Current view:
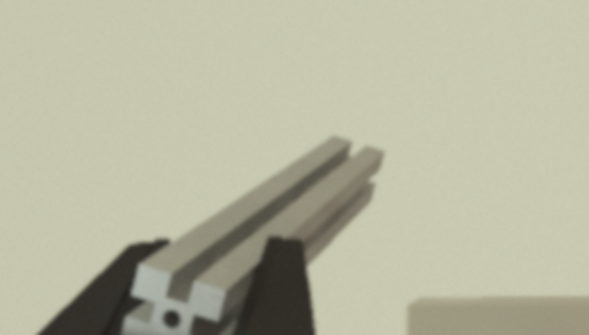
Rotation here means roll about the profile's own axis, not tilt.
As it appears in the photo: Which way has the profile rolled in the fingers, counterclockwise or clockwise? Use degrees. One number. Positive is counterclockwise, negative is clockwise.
-18
